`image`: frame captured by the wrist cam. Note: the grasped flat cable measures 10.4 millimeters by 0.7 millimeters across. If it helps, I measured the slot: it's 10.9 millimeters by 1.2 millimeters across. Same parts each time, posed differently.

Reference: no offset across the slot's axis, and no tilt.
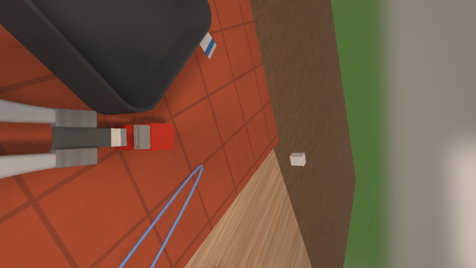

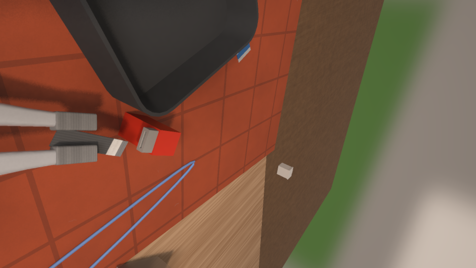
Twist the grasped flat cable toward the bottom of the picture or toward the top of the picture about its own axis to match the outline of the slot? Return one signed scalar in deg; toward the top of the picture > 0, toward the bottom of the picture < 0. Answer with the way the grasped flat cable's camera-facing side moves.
7

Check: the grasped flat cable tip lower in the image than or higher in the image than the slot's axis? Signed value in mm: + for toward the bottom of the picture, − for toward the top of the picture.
6.4

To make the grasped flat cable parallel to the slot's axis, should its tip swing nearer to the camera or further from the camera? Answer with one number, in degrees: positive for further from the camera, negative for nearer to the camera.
-2
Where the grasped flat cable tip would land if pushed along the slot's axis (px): (139, 149)
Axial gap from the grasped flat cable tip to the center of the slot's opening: 11.4 mm

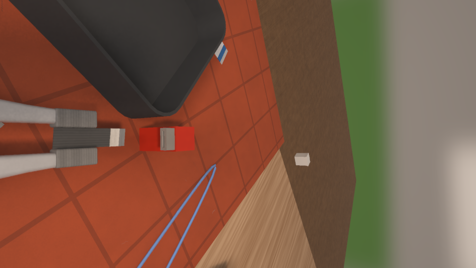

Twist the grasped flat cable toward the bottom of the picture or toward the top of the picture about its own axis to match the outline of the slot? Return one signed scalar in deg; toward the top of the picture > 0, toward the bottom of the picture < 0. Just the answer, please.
7

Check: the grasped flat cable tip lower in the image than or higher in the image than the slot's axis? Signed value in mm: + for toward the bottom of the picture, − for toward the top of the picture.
-1.7

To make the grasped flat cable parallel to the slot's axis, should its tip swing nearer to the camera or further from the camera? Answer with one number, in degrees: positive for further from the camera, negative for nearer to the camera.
-4
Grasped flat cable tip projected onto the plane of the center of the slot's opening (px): (159, 136)
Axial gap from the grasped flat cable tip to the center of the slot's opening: 28.2 mm

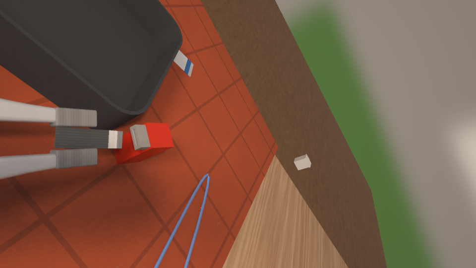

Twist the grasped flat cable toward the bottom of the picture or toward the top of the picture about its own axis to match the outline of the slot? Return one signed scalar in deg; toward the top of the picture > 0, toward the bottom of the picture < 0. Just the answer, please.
20

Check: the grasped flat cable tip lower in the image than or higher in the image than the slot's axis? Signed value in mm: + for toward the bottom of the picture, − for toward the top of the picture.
1.5

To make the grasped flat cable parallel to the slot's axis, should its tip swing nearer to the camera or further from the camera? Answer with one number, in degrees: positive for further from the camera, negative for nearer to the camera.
-9
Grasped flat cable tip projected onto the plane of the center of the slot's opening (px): (136, 139)
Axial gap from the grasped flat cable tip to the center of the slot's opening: 10.3 mm

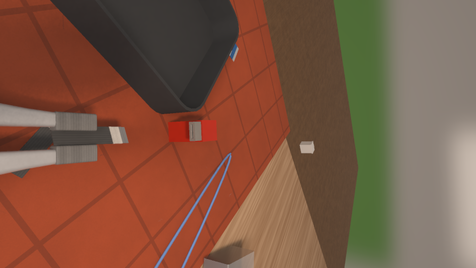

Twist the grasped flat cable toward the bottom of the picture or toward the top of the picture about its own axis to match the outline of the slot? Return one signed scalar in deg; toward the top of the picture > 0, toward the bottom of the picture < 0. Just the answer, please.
-22

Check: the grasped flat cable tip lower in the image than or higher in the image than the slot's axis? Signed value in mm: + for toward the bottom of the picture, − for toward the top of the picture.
0.1

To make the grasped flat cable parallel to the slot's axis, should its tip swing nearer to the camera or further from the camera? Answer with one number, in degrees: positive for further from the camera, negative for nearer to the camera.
0
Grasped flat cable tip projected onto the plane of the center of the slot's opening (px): (194, 131)
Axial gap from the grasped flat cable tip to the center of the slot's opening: 62.3 mm

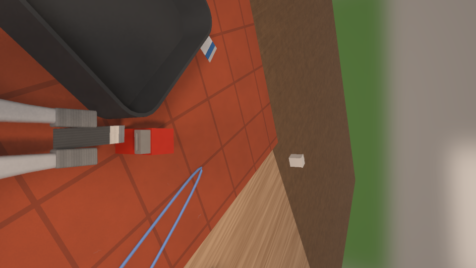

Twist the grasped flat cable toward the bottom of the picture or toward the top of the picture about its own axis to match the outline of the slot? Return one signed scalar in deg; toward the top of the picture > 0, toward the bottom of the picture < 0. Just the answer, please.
8

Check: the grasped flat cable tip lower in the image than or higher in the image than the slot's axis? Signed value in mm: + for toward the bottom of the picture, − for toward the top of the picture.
-5.1

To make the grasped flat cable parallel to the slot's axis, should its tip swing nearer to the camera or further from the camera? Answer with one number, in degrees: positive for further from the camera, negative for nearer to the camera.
-5
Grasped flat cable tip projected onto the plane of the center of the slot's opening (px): (138, 133)
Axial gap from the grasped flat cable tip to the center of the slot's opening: 10.4 mm

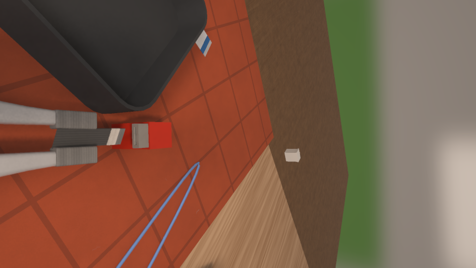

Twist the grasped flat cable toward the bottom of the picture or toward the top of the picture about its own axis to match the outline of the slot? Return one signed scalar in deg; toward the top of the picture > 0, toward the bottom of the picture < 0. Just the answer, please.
26

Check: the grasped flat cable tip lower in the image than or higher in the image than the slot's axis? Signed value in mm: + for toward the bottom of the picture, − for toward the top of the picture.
0.0

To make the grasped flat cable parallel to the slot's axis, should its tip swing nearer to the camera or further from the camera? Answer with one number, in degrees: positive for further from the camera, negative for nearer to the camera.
-6
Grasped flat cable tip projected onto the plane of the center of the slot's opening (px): (133, 136)
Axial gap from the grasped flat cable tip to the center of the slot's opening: 8.0 mm
